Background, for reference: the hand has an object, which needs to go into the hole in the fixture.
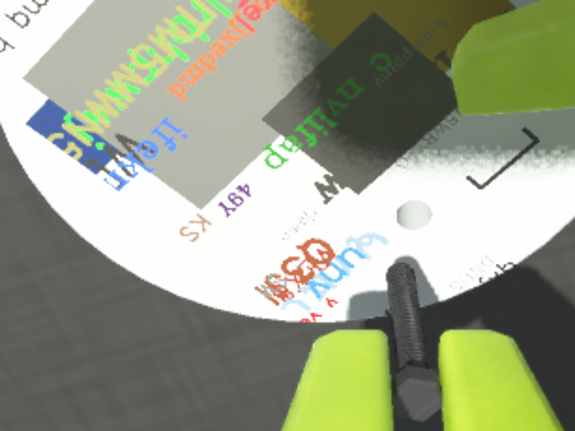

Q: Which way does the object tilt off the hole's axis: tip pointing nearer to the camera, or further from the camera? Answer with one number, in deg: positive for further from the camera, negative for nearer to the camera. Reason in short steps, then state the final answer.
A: If it were straight, the object would be seen about 37° from end-on
It's seen about 36° from end-on
Its back end leans 37 - 36 = 1° nearer to the camera, so its tip points further from the camera
So: +1
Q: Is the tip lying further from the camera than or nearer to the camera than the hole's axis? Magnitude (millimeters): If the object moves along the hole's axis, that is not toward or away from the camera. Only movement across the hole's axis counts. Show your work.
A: Tip at (400, 273), hole at (413, 215)
Gap along the axis ≈ 3.8 mm
Pushed straight in, it lands at (397, 251)
Its miss has a component of 34.2 px further from the camera
Scale that way ≈ 8.05 px/mm
Offset = 34.2 / 8.05 = 4.2 mm
So: 4.2 mm further
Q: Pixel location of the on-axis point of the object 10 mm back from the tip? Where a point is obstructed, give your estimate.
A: (408, 335)
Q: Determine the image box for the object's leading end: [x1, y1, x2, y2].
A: [385, 261, 414, 285]
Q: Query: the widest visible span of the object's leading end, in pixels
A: 30
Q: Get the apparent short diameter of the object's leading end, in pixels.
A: 24
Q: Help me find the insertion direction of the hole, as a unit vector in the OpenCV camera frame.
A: [-0.02, -0.59, 0.81]
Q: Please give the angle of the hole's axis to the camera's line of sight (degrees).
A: 34
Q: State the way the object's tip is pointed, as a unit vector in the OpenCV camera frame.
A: [-0.03, -0.58, 0.82]
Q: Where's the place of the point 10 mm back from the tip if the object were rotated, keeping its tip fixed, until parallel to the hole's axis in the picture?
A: (406, 336)
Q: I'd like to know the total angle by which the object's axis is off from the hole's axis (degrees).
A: 1
